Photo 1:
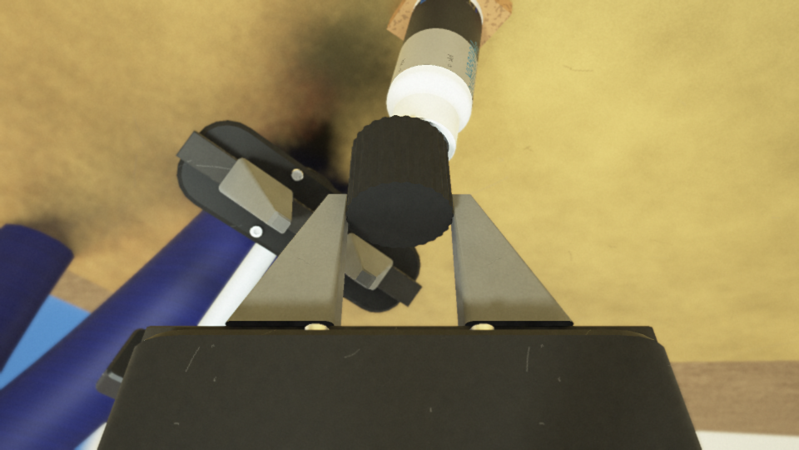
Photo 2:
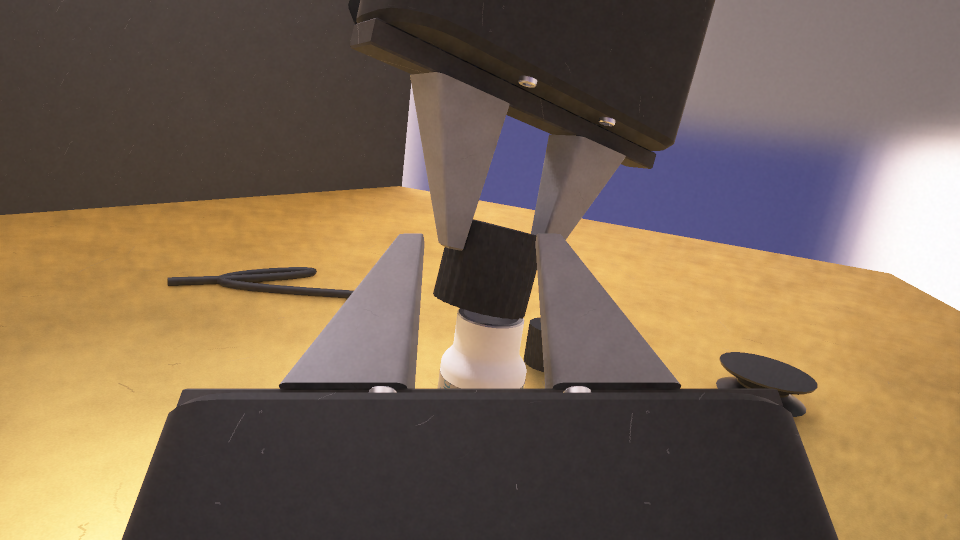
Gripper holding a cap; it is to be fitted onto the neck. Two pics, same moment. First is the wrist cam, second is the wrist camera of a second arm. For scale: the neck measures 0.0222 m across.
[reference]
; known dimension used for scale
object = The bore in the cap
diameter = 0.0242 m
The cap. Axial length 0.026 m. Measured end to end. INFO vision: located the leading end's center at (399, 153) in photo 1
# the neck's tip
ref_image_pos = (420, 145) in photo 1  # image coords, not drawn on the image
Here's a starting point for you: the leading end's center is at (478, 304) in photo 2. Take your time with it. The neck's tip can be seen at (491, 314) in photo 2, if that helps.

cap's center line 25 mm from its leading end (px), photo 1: (399, 215)
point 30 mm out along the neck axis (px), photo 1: (404, 221)
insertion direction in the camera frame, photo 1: [0.18, -0.81, 0.56]
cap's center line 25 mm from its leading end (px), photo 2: (498, 228)
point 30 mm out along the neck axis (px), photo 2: (503, 224)
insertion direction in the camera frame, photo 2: [-0.13, 0.96, 0.25]
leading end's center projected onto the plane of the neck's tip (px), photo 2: (477, 316)
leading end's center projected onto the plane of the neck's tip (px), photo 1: (401, 143)

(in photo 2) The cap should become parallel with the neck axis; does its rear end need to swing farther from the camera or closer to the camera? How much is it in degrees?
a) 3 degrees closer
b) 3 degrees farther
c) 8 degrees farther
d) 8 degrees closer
d

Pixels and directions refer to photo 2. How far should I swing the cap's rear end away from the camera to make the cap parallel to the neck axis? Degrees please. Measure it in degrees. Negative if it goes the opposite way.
-8

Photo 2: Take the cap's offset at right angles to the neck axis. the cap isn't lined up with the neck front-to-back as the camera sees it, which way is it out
forward, toward the camera

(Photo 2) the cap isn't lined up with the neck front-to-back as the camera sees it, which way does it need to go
back, away from the camera

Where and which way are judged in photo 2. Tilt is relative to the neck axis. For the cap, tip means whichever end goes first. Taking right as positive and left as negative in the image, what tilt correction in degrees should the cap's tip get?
6°

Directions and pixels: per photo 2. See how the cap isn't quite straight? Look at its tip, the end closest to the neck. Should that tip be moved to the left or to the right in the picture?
Right

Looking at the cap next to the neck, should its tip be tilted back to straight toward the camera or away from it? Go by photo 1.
Its tip should be tilted back toward the camera.

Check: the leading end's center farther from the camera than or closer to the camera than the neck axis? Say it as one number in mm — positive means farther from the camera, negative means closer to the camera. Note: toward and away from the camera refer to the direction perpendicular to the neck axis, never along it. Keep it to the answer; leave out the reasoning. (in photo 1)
1.2
